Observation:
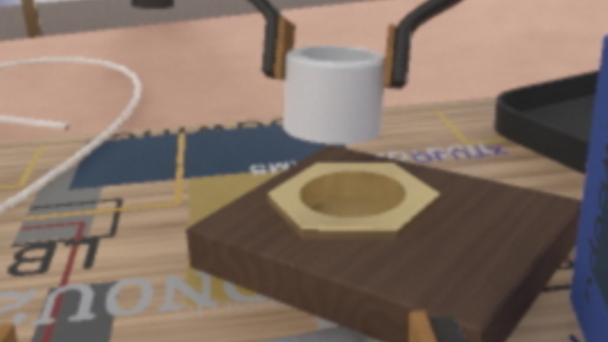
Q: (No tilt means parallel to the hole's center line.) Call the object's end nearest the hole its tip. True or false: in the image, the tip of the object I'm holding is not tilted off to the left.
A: False
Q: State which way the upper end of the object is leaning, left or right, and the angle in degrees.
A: Right, 5 degrees
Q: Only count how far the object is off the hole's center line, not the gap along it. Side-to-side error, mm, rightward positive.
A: -6.5 mm
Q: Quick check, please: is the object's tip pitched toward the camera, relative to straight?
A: Yes
